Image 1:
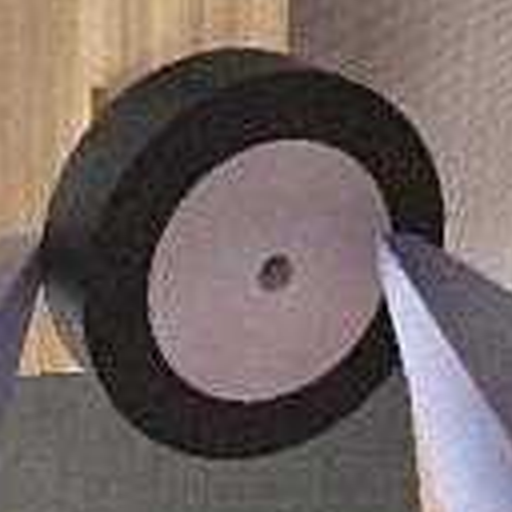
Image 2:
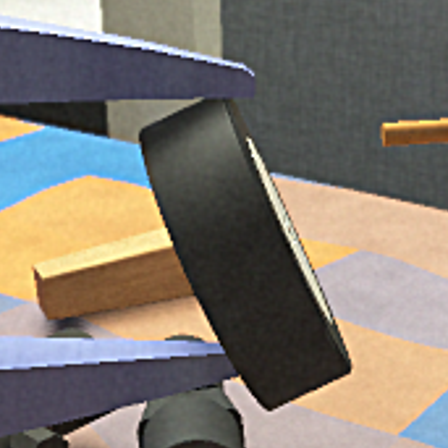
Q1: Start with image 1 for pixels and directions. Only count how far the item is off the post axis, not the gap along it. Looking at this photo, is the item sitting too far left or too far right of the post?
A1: It's sitting too far right.

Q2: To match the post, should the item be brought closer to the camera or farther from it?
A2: Closer

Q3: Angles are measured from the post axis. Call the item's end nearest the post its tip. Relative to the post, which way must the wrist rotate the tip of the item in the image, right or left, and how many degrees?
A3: Right, 20 degrees

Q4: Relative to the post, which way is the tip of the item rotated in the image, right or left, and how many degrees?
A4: Left, 20 degrees

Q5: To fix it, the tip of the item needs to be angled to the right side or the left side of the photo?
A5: It needs to be angled to the right side.

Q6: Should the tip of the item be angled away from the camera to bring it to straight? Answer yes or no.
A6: yes
